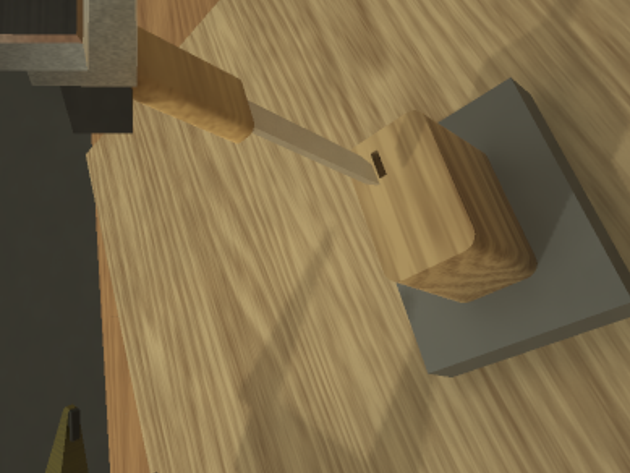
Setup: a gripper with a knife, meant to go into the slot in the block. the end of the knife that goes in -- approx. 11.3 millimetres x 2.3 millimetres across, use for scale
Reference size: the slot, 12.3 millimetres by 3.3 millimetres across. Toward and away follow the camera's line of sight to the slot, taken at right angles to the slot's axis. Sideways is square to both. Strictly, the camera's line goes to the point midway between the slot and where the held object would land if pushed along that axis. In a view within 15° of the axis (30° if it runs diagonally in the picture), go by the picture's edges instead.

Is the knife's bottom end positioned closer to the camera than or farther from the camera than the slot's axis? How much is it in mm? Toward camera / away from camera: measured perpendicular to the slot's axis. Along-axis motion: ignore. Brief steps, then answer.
Tip at [374, 175], slot at [378, 164]
Gap along the axis ≈ 11.4 mm
Pushed straight in, it lands at [390, 183]
Its miss has a component of 20.3 px closer to the camera
Scale that way ≈ 2.1 px/mm
Offset = 20.3 / 2.1 = 9.7 mm
Answer: Closer, 9.7 mm

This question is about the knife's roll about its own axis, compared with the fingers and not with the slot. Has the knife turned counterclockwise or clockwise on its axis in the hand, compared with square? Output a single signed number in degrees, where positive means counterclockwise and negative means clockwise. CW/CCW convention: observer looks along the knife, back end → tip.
19

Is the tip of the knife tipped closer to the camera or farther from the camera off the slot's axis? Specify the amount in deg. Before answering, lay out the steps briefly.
If it were straight, the knife would be seen about 37° from end-on
It's seen about 36° from end-on
Its back end leans 37 - 36 = 1° closer to the camera, so its tip points farther from the camera
Answer: Farther, 1°

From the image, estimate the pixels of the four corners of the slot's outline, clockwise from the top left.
[370, 153], [377, 149], [386, 174], [379, 178]

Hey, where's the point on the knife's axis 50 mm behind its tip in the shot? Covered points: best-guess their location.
[291, 136]

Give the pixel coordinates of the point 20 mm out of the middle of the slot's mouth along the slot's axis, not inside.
[349, 149]

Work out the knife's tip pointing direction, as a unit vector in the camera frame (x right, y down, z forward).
[0.76, 0.20, 0.62]

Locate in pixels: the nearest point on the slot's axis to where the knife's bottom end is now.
[362, 155]
